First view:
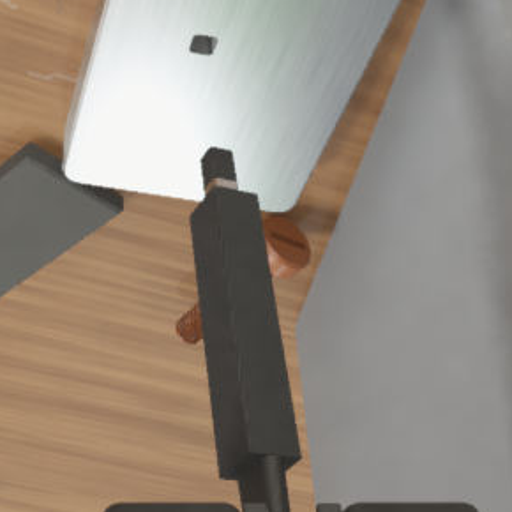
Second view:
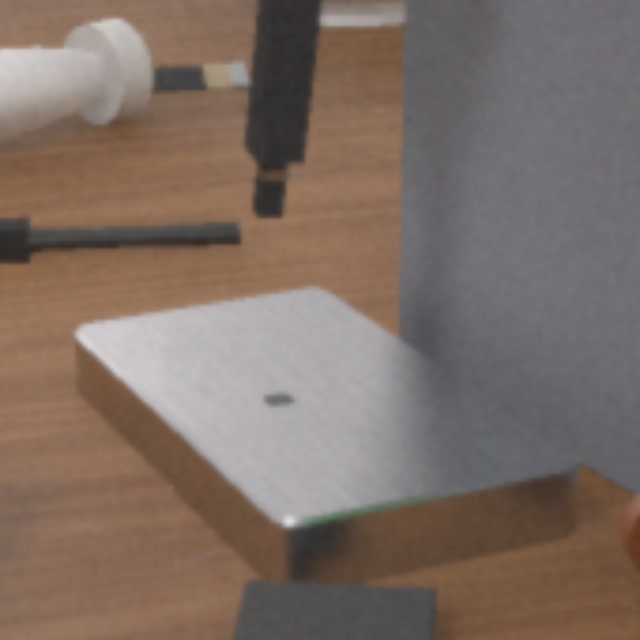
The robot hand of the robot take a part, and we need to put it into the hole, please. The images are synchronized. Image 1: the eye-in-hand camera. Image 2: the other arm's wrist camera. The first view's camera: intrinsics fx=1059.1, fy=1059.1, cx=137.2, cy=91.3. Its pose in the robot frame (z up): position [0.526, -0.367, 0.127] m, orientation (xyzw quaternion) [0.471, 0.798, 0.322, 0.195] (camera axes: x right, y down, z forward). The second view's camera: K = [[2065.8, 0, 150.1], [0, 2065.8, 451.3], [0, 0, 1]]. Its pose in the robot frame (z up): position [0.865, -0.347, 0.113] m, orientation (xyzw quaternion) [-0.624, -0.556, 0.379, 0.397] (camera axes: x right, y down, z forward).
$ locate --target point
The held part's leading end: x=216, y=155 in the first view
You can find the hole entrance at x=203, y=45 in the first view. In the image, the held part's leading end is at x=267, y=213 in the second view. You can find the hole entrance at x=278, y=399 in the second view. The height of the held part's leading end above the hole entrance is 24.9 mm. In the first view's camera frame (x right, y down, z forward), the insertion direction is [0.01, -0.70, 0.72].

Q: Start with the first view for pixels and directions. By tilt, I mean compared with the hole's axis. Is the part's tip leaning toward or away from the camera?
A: It's leaning toward the camera.
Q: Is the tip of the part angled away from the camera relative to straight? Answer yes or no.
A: no
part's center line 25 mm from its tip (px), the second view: x=287, y=22
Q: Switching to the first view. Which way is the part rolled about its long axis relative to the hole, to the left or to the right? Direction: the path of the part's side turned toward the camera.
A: right
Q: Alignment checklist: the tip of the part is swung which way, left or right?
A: left
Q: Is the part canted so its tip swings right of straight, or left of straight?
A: Left
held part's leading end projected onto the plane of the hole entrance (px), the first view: x=208, y=29
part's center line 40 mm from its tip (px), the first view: x=258, y=459
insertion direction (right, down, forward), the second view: [0.03, 0.92, 0.40]
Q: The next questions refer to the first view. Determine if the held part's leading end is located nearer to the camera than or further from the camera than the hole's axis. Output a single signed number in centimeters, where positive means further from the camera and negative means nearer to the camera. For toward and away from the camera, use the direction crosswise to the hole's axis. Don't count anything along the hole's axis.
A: -0.29
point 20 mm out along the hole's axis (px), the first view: x=208, y=143
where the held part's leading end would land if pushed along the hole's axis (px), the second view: x=269, y=392
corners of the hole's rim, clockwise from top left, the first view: x=194, y=33, x=219, y=37, x=212, y=56, x=187, y=52
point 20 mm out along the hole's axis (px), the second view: x=277, y=256
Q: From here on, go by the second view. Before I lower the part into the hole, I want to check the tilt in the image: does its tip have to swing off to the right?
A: Yes
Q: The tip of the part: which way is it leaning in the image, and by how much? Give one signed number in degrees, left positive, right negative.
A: 6.4°
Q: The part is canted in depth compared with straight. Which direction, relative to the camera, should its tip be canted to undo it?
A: Toward the camera
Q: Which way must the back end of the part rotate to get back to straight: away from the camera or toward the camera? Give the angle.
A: Away from the camera, 1.7°
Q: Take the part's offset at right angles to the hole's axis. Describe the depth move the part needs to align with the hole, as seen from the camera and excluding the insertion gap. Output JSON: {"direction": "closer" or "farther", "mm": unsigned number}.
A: {"direction": "closer", "mm": 2.8}
